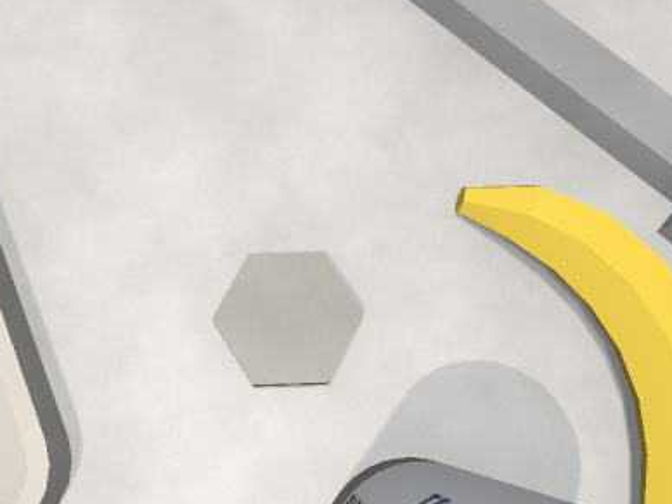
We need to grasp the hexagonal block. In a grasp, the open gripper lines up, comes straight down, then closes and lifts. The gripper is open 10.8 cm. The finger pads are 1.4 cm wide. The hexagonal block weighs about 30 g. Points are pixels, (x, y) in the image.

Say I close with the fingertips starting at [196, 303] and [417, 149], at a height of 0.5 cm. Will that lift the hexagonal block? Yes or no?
No
